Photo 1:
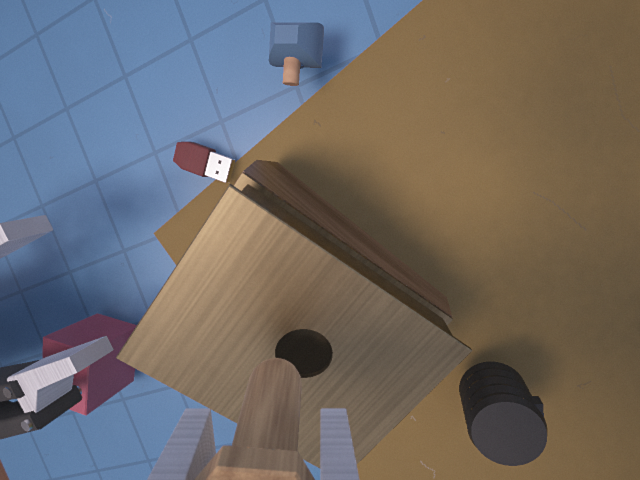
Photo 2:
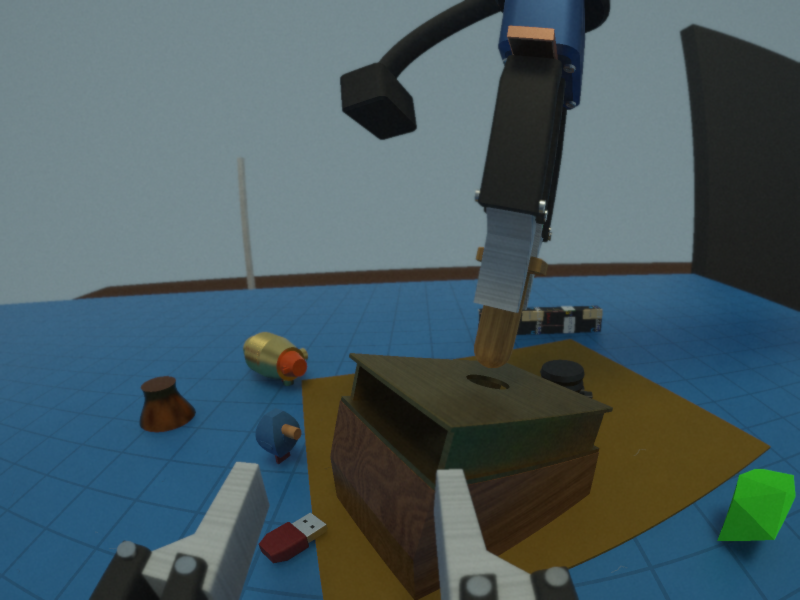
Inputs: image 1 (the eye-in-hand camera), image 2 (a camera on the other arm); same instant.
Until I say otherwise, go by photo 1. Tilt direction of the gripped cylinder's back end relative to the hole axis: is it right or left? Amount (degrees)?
0 degrees

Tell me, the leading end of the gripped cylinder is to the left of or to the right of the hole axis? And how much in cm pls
Left, 0.8 cm

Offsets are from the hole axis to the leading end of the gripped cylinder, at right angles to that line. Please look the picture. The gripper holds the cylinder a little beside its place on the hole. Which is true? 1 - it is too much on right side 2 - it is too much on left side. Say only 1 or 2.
2

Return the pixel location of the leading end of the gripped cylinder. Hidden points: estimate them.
(277, 368)

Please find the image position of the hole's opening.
(303, 354)

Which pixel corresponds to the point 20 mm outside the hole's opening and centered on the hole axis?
(301, 395)

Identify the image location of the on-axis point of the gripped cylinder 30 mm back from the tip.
(265, 446)

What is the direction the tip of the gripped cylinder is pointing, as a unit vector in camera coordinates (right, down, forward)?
[0.00, -0.33, 0.94]

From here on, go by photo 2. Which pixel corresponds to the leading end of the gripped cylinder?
(488, 367)

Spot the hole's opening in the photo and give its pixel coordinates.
(488, 381)

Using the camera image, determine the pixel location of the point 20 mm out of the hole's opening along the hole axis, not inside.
(498, 338)

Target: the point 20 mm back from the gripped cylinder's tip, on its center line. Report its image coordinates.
(499, 321)

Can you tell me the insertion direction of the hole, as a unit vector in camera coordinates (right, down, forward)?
[-0.20, 0.98, 0.09]

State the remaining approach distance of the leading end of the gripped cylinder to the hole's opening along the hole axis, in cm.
0.8 cm

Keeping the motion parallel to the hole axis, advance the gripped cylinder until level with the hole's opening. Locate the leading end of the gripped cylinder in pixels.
(483, 385)

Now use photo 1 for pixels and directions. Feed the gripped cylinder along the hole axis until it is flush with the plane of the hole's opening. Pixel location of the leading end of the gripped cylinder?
(280, 353)

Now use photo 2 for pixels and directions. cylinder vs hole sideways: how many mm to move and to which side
1 mm, right

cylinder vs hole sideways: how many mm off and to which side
1 mm, left

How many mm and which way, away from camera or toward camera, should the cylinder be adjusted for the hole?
8 mm away from the camera.

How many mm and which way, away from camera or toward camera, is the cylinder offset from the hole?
8 mm toward the camera.
